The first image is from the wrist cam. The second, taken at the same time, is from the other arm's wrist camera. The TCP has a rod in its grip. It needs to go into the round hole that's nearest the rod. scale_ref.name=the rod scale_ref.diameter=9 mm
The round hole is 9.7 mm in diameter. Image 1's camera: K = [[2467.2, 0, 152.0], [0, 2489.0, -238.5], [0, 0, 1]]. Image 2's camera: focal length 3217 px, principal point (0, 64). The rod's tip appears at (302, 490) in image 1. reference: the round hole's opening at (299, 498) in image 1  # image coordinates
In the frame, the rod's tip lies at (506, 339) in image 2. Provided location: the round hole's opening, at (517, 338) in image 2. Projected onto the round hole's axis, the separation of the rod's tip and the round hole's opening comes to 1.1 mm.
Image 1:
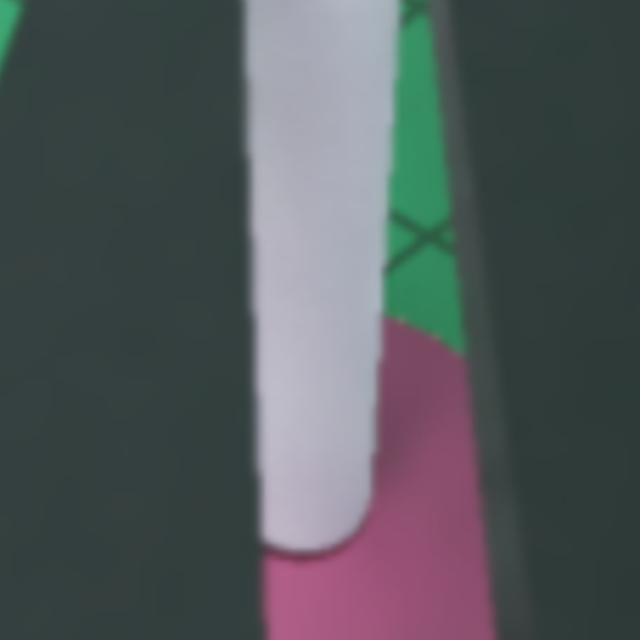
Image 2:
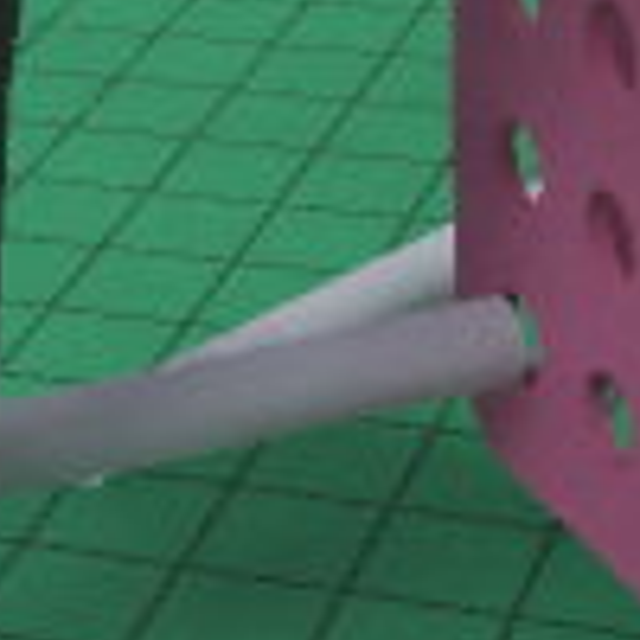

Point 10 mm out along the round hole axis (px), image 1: (302, 407)
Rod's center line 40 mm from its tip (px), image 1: (315, 71)
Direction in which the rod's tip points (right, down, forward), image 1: [0.02, 0.77, 0.63]
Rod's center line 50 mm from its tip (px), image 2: (33, 444)
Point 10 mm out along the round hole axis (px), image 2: (426, 358)
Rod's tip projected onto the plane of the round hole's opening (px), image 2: (516, 336)
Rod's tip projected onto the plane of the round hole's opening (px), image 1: (301, 500)
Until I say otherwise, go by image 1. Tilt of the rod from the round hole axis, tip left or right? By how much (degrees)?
0°
